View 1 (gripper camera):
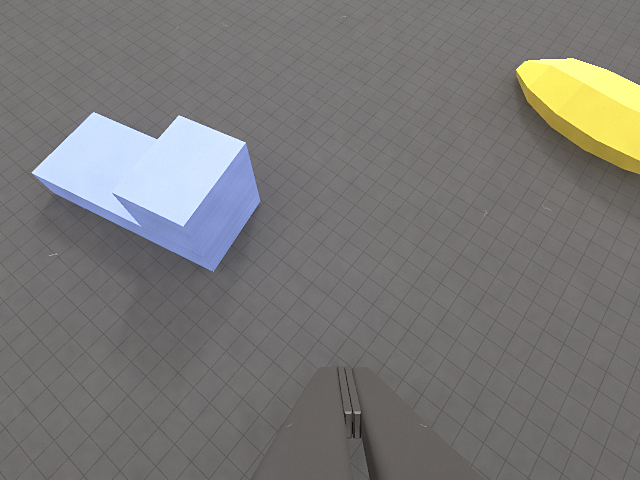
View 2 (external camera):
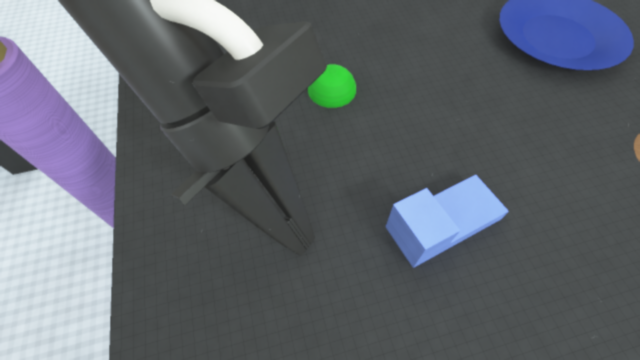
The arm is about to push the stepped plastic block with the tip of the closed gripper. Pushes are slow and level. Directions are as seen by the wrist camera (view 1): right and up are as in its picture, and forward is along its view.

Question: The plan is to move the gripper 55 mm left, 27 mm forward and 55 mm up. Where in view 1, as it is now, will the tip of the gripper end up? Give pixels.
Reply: [214, 228]

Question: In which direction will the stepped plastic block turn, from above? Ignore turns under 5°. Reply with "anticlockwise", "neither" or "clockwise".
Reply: neither
